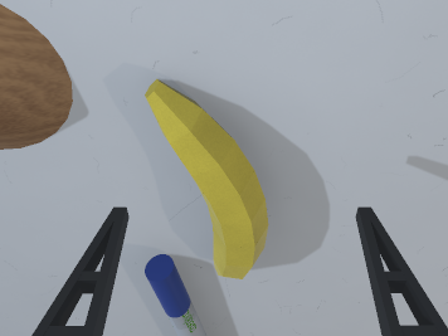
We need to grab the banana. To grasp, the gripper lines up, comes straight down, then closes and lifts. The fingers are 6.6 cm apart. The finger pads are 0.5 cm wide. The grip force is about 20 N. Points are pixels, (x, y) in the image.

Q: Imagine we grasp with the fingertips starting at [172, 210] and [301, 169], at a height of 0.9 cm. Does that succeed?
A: Yes
